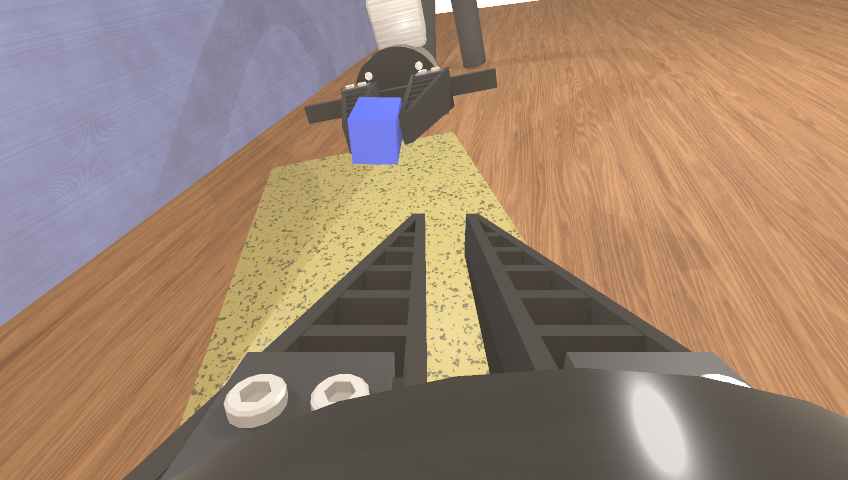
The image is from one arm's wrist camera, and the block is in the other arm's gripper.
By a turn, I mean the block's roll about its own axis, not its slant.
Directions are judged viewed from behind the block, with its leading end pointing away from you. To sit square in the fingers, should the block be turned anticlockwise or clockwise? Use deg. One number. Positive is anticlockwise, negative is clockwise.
-11
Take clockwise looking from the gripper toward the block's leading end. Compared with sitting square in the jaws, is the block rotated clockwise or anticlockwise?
anticlockwise
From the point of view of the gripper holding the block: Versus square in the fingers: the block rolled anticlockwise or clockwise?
anticlockwise
